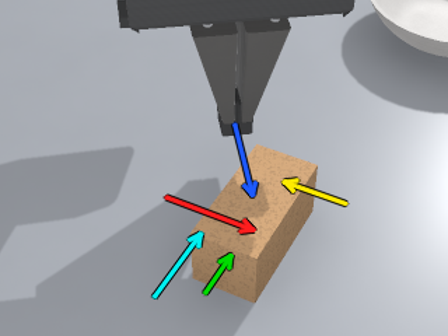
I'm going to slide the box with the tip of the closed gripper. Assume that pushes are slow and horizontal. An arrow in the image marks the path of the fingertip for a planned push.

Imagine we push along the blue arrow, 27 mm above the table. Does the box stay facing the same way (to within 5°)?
No.
